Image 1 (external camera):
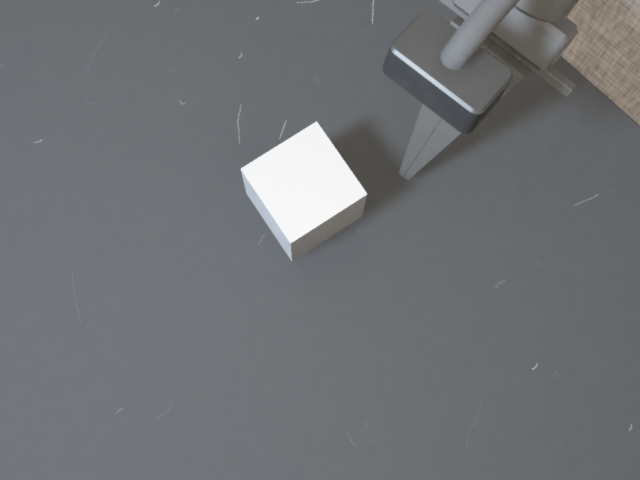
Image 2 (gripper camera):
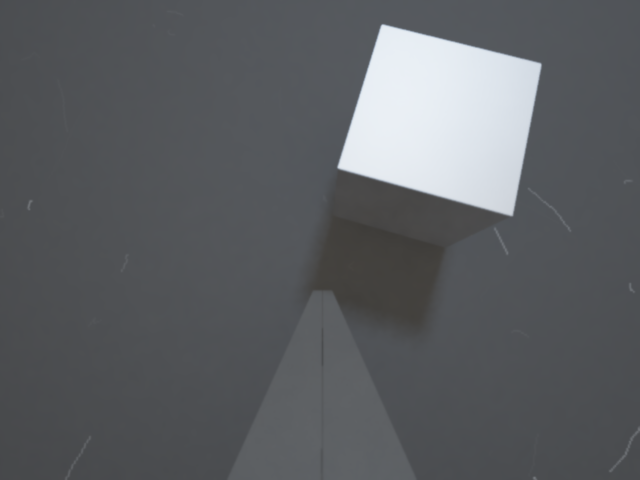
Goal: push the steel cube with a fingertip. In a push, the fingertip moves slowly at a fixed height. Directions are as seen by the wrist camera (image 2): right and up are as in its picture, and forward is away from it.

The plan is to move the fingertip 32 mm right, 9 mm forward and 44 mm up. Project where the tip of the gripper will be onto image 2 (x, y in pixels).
(390, 197)

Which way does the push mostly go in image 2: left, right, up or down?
up

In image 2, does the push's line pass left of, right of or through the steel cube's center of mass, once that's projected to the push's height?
Through it

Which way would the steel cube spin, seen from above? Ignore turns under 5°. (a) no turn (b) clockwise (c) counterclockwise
a

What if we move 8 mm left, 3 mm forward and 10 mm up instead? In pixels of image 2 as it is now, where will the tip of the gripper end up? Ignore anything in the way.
(305, 270)

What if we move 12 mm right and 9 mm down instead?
(349, 316)
